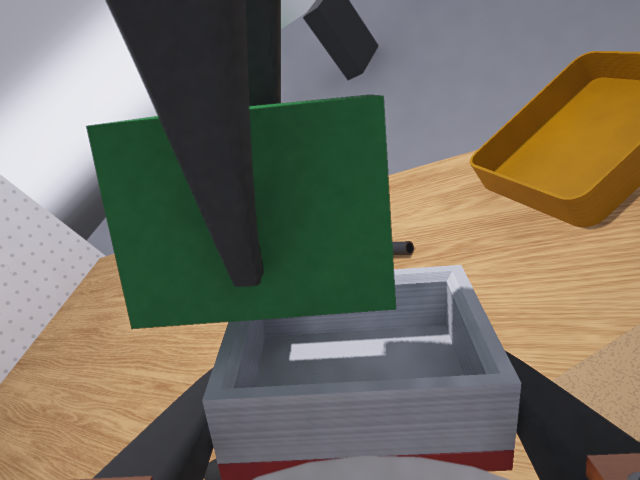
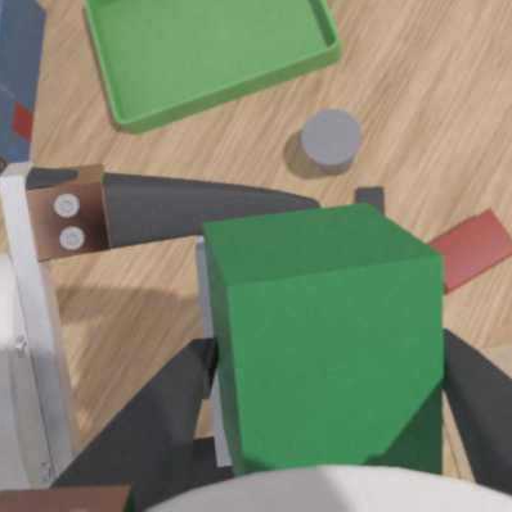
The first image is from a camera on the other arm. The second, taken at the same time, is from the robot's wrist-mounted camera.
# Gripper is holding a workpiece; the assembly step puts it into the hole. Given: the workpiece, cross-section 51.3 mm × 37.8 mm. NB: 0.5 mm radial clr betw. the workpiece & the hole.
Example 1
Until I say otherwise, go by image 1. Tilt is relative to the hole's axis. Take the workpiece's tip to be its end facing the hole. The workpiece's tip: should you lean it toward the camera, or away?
away
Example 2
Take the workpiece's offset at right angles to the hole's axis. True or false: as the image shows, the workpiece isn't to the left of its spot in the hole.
False
